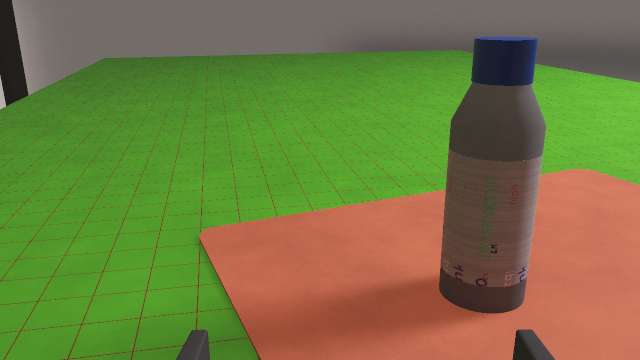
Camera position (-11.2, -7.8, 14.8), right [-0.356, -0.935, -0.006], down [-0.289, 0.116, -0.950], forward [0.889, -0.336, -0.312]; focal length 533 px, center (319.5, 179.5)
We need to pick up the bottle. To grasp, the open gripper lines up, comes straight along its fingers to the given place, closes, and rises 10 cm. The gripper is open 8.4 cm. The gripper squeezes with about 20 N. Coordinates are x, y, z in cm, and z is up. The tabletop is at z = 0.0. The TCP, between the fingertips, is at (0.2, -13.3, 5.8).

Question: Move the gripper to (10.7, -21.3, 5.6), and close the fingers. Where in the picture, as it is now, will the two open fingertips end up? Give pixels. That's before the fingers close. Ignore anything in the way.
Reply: (333, 196) and (501, 195)

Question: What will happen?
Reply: A finger hits the bottle on the way in.

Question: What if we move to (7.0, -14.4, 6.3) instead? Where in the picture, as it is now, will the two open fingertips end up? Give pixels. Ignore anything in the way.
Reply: (208, 231) and (421, 230)
